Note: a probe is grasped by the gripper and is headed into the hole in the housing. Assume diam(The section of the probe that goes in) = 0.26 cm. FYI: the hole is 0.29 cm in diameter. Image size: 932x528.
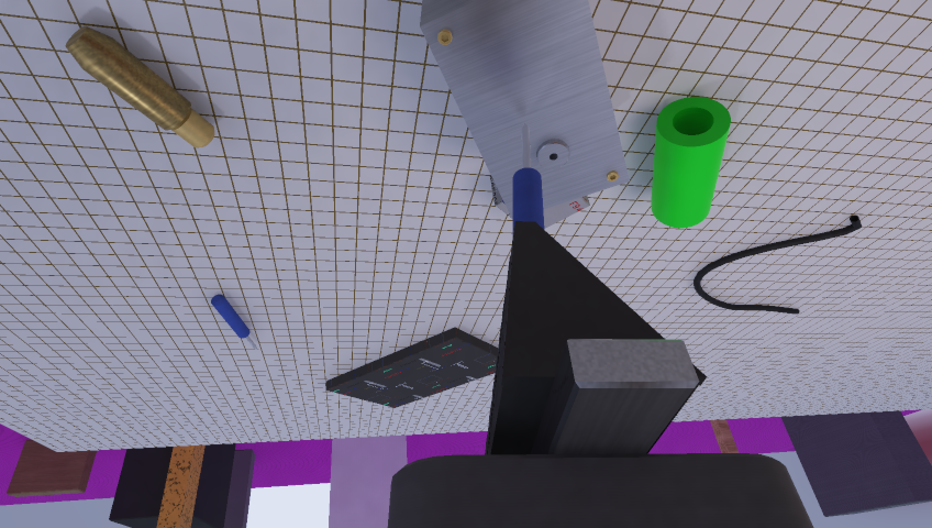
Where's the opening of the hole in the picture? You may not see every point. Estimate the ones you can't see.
(553, 156)
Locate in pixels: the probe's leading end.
(525, 123)
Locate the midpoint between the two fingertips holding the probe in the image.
(521, 244)
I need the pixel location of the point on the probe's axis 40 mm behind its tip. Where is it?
(527, 204)
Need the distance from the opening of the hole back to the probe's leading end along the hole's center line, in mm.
0.2 mm
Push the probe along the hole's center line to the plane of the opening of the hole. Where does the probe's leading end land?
(525, 122)
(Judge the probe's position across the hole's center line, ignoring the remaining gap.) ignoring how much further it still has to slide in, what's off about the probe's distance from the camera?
it's too close
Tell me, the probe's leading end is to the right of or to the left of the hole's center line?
Left
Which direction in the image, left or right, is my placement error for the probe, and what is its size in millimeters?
Left, 6.8 mm
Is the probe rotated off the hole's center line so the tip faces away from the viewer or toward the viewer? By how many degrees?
Toward, 1 degree
